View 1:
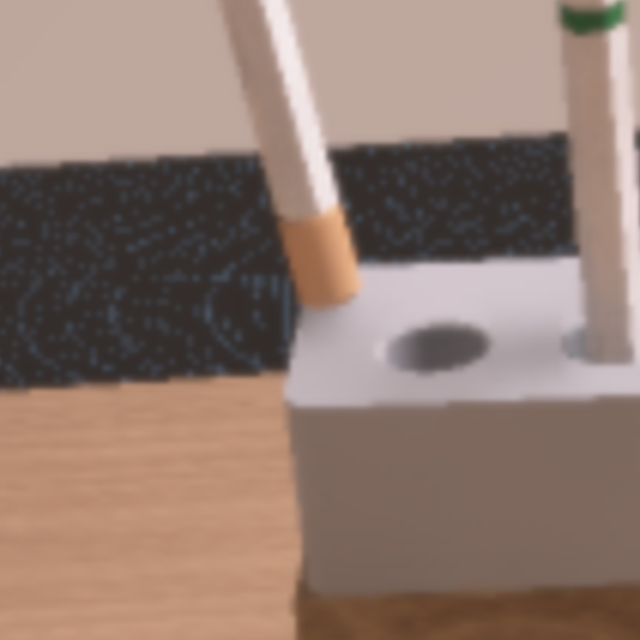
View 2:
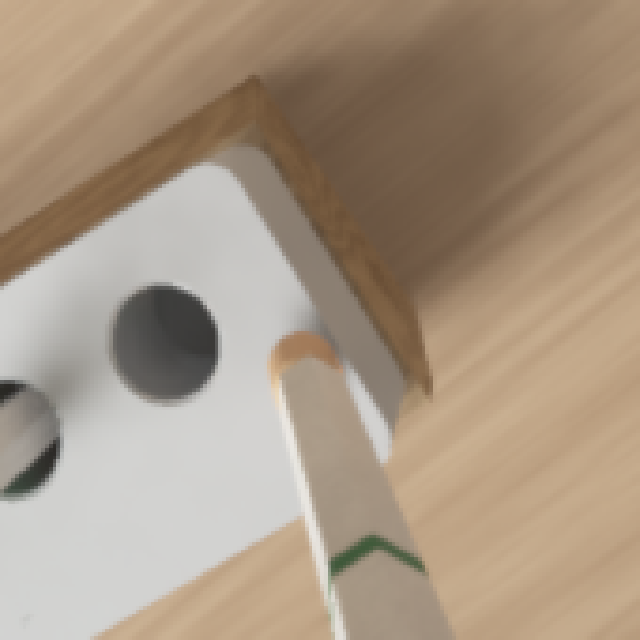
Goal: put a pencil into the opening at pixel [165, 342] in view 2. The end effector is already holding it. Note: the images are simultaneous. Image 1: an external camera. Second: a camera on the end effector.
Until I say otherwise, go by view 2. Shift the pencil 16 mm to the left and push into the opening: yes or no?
No. Swing the pencil's tail end 11° to the left, pivoting on its leading end. Then make that move, and push it straight in.
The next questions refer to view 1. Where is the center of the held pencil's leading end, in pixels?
(332, 300)
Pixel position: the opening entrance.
(434, 346)
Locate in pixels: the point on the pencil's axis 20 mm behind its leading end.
(291, 148)
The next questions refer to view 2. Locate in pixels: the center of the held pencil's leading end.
(302, 365)
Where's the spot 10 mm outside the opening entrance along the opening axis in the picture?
(146, 361)
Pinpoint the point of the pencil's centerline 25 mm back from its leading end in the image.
(323, 428)
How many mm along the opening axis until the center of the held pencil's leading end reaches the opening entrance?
2 mm
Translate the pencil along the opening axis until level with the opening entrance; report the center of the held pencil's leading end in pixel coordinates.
(304, 361)
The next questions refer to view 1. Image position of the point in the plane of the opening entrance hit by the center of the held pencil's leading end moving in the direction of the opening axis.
(334, 315)
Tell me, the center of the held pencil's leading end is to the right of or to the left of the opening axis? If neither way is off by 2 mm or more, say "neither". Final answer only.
Left
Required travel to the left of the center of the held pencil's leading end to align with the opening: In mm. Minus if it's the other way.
-12
